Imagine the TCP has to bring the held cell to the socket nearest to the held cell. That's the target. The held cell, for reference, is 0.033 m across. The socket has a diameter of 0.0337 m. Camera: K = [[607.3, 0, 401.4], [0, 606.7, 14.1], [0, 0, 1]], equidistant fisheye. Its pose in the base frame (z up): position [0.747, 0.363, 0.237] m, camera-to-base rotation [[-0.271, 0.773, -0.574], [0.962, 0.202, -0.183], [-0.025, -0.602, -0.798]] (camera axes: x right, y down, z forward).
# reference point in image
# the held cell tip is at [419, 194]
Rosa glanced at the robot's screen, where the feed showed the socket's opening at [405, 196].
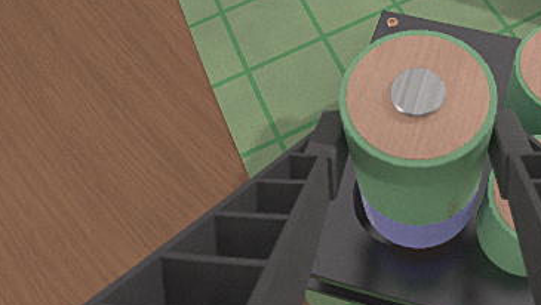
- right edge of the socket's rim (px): [459, 194]
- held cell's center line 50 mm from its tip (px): [418, 118]
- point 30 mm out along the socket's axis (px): [403, 159]
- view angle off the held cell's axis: 20°
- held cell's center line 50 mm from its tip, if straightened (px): [418, 118]
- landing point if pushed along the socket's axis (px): [419, 207]
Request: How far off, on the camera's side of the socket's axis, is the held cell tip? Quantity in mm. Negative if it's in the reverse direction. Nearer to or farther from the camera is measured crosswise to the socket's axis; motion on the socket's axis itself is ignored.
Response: 4.0
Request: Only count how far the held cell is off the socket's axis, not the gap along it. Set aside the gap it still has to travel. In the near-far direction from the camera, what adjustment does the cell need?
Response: Move it farther from the camera.
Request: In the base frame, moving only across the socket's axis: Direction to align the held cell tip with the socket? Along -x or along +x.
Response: -x
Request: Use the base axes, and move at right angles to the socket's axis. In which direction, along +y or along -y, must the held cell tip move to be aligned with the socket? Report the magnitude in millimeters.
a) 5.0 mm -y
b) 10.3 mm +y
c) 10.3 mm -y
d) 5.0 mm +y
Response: a
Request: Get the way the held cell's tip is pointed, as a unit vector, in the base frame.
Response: [0.00, 0.00, -1.00]
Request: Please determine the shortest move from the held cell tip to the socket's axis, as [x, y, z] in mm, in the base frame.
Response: [-2.6, -5.0, 0.0]
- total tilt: 0°
